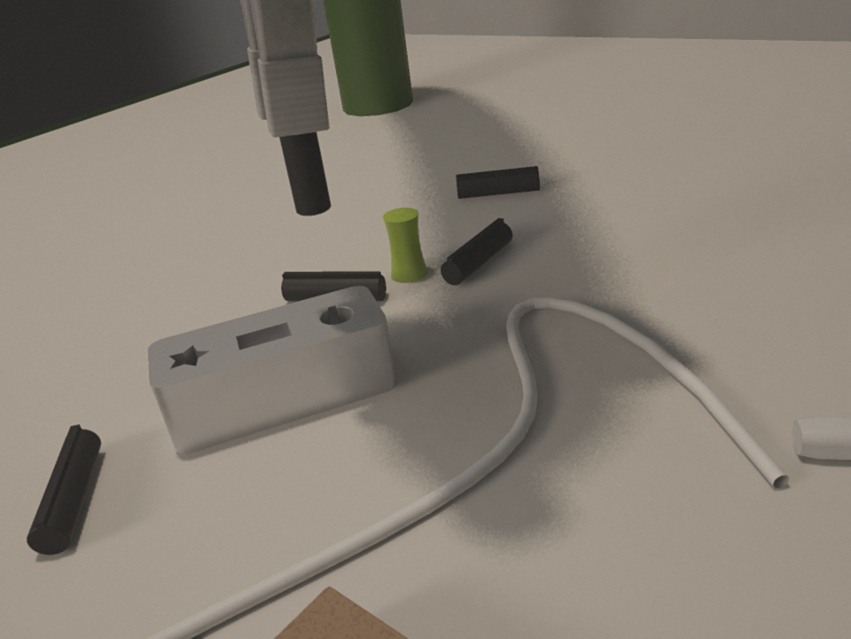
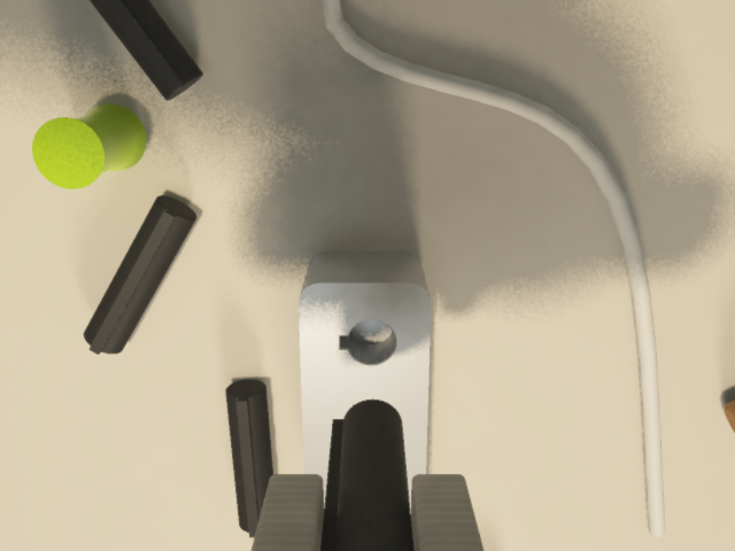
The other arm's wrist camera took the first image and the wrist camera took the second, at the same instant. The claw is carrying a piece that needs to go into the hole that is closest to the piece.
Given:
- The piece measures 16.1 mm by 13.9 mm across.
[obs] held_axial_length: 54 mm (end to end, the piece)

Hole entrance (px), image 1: (336, 315)
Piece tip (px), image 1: (313, 209)
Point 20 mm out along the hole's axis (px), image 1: (327, 273)
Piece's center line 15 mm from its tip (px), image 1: (306, 172)
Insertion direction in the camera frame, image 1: [0.12, 0.85, 0.52]
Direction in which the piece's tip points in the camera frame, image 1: [0.12, 0.85, 0.52]
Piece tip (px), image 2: (372, 425)
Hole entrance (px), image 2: (371, 342)
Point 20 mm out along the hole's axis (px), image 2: (372, 371)
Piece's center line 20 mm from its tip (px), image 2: (373, 474)
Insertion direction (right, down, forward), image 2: [0.00, -0.30, 0.95]
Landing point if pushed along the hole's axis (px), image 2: (371, 342)
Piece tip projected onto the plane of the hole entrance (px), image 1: (336, 315)

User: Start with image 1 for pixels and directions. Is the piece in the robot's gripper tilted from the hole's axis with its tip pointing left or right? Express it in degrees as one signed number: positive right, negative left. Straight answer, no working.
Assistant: 0

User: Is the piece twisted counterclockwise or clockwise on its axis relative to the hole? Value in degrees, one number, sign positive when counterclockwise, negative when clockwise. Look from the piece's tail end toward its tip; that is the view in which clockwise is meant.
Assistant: 0

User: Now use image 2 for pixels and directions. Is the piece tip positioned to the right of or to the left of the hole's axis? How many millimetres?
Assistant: 0 mm

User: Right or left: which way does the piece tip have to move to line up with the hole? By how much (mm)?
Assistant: 0 mm

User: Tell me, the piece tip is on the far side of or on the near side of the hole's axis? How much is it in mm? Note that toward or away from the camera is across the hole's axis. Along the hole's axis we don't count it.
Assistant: 0 mm
